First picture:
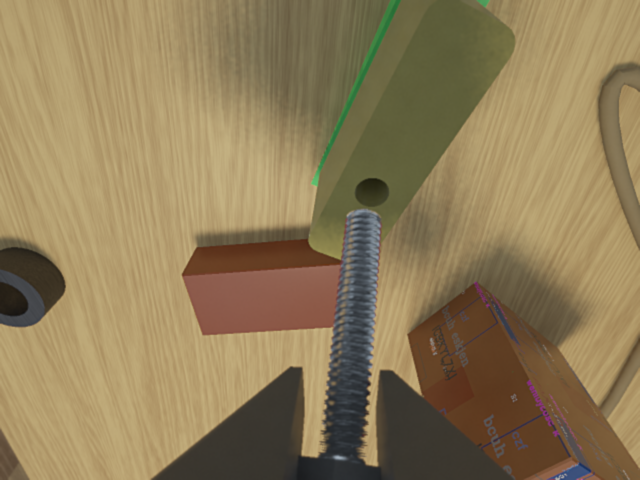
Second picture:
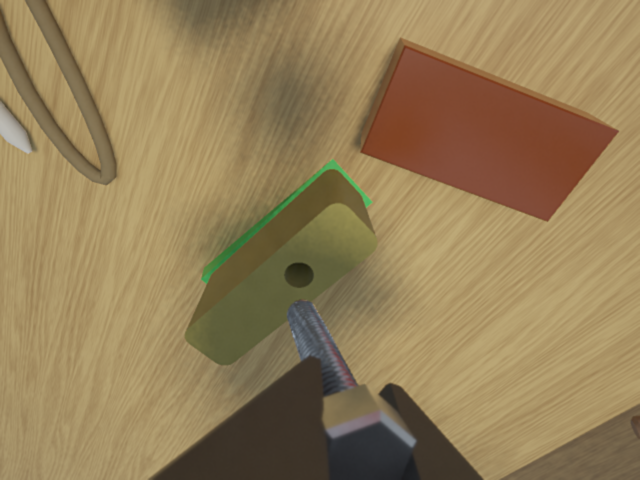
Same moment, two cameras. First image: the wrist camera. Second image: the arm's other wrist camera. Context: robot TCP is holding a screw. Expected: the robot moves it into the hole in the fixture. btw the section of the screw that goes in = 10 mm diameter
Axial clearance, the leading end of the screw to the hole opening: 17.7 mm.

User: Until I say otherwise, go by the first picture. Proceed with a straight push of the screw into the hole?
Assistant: No. Tilt the screw's tail end 5° right and 18° closer to the camera, pivoting on its leading end. Shift the screw 2.4 mm right and 3.1 mm farther from the camera. Then guide it straight in.
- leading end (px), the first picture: [363, 219]
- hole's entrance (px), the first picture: [371, 192]
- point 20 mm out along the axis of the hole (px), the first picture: [373, 233]
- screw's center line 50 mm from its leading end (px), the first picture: [345, 415]
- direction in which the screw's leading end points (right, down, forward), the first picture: [0.13, -0.85, 0.51]
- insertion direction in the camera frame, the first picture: [0.08, -0.65, 0.75]
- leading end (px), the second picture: [301, 313]
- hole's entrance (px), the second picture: [299, 275]
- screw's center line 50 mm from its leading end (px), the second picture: [339, 401]
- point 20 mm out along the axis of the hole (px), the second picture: [297, 307]
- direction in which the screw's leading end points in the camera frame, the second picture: [-0.20, -0.20, 0.96]
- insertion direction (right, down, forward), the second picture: [-0.02, -0.45, 0.89]
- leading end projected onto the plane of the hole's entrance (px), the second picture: [302, 284]
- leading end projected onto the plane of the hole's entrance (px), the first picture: [363, 184]
